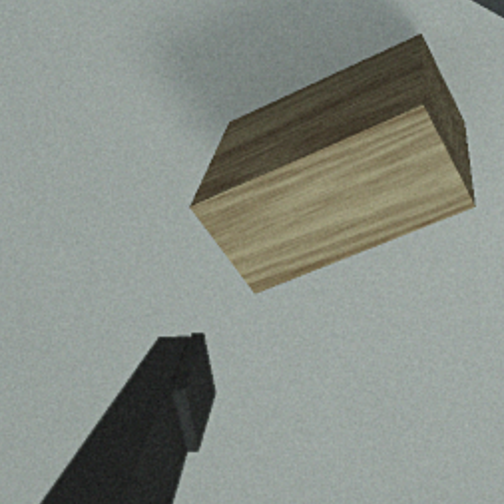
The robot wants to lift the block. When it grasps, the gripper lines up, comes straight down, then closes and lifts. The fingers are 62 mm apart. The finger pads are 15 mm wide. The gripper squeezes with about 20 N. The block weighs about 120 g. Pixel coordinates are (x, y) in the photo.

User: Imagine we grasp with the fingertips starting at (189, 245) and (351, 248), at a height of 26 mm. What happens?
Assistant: It slips out as the fingers close.
